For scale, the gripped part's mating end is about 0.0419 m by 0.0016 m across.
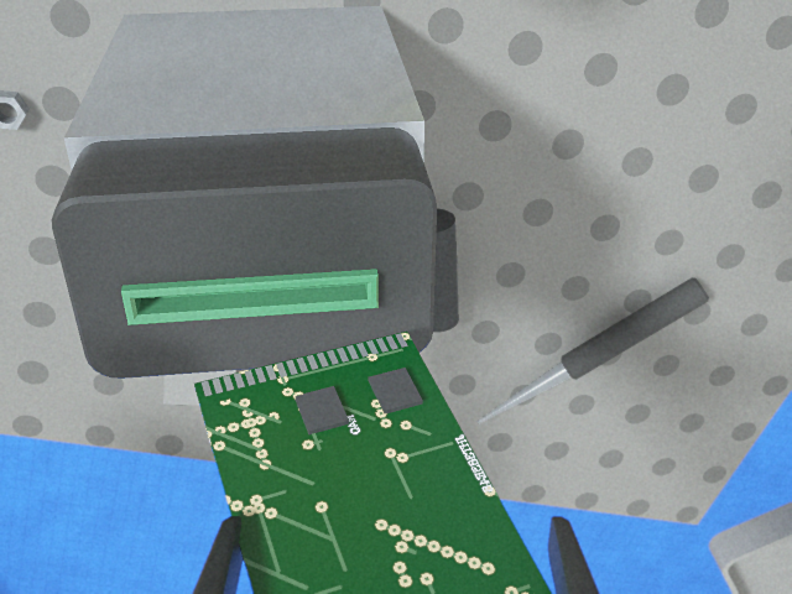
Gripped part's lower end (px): (304, 358)
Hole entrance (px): (253, 300)
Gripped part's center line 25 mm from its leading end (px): (346, 459)
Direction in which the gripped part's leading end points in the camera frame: [-0.36, -0.64, 0.68]
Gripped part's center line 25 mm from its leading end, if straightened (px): (309, 451)
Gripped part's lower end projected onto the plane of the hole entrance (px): (303, 333)
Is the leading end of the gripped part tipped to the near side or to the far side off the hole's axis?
Near side
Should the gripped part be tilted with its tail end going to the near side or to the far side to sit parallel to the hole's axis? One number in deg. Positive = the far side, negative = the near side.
-8
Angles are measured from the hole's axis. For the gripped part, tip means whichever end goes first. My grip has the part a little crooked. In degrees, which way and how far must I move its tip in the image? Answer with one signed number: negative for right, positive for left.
-15°
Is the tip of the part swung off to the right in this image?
No.
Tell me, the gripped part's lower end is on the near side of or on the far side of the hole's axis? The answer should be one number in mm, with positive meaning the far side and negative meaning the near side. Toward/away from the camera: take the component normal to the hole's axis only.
8
